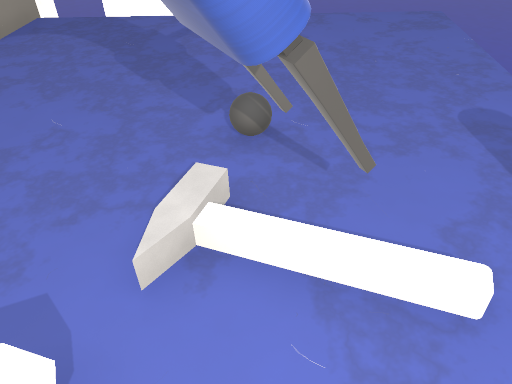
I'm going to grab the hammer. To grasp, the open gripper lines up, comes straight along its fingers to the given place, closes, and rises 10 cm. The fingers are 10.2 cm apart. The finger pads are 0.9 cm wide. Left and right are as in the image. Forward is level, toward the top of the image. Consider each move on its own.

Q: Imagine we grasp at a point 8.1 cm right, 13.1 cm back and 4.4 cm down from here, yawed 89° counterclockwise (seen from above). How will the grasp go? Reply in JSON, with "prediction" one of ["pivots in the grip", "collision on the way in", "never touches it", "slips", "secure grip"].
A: {"prediction": "slips"}

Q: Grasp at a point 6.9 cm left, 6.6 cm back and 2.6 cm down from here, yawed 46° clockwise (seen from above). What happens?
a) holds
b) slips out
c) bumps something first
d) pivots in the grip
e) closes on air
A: e
